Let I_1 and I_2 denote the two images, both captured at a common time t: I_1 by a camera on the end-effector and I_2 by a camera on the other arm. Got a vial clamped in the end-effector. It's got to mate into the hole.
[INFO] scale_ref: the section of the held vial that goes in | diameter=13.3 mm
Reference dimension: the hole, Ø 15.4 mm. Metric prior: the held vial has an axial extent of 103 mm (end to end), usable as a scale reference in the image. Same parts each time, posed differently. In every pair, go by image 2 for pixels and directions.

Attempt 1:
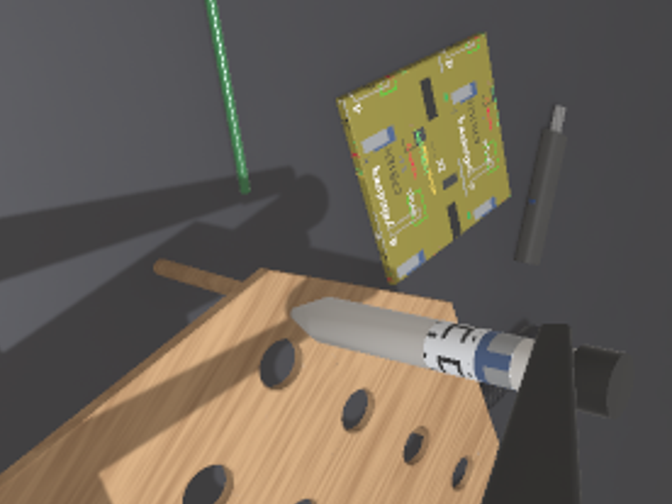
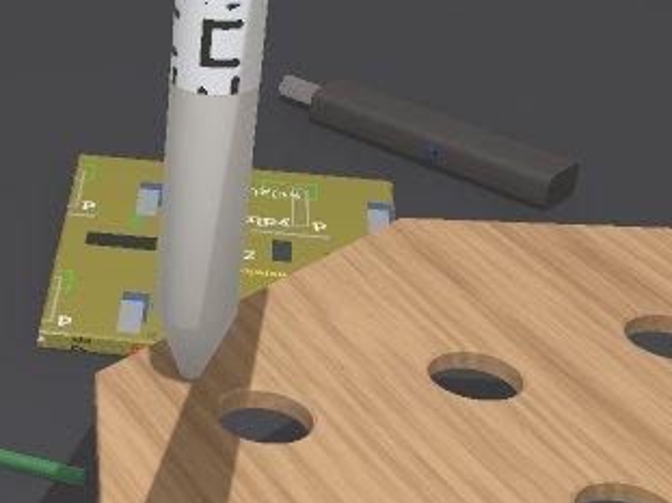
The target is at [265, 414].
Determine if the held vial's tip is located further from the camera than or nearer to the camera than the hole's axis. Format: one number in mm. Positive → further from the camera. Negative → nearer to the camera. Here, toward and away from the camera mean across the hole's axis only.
+9.0

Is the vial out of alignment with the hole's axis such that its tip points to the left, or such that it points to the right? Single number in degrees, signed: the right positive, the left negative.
+2

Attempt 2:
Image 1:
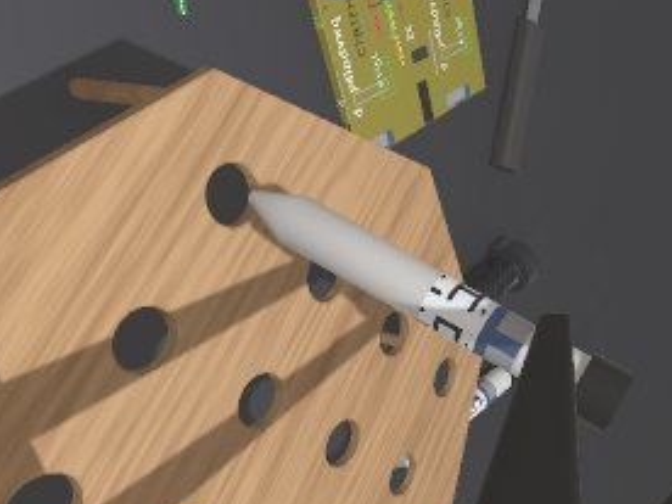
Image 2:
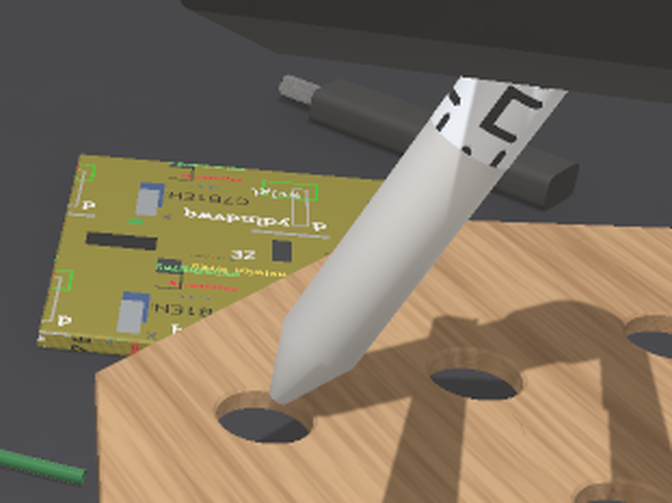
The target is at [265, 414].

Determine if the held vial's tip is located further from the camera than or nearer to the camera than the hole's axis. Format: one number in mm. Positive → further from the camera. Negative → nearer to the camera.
+4.1

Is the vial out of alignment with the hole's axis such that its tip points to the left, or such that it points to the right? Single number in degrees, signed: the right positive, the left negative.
-25
